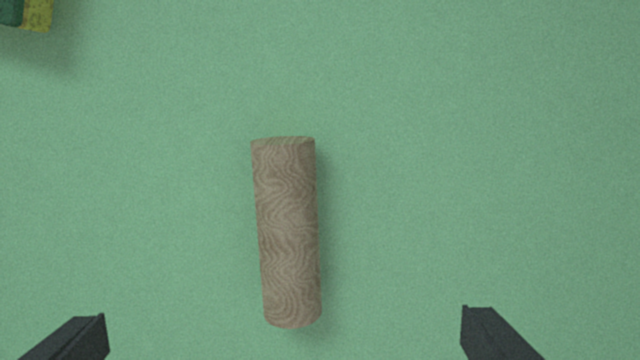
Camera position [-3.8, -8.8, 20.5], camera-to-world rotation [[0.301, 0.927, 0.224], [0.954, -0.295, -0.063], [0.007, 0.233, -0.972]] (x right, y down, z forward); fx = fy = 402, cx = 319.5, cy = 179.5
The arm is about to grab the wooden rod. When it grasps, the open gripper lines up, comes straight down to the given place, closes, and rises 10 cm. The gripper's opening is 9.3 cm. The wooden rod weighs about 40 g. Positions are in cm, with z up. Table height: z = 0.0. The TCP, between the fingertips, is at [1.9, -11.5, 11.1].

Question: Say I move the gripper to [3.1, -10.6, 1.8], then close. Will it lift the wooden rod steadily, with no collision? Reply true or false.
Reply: true

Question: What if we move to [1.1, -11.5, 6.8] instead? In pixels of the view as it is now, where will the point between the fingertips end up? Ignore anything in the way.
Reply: [286, 239]

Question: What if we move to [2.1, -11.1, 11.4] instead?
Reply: [300, 336]

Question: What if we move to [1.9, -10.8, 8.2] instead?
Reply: [313, 270]

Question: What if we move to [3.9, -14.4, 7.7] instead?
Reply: [235, 338]

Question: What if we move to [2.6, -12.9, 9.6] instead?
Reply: [251, 328]

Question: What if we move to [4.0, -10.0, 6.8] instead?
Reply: [350, 295]
